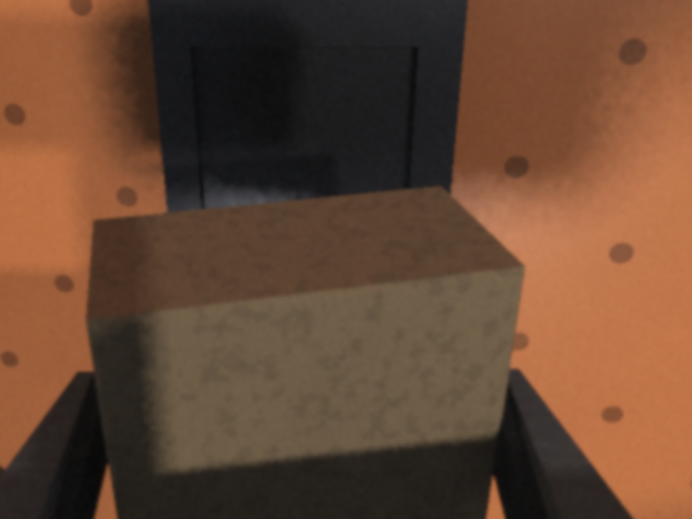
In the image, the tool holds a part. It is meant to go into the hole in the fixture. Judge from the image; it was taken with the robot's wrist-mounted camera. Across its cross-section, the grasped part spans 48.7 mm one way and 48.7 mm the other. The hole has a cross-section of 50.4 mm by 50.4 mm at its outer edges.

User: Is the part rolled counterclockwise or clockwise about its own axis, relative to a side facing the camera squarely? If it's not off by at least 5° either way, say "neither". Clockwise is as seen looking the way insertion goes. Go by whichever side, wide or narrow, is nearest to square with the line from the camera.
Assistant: clockwise
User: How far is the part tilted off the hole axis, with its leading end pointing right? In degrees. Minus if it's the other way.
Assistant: -16
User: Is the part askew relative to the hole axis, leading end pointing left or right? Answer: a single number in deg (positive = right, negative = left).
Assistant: -16
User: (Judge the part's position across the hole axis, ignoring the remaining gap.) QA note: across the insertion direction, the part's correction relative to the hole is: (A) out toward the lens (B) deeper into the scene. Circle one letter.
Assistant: A
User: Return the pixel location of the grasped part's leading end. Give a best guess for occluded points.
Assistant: (277, 345)
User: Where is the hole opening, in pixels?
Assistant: (303, 155)
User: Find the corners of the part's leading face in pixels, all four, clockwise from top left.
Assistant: (98, 221), (435, 188), (413, 439), (135, 486)
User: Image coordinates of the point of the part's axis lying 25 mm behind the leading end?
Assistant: (317, 464)
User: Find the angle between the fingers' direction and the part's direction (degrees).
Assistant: 16°
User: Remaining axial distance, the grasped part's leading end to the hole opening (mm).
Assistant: 67 mm
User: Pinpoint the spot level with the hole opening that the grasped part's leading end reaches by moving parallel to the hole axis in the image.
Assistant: (299, 185)
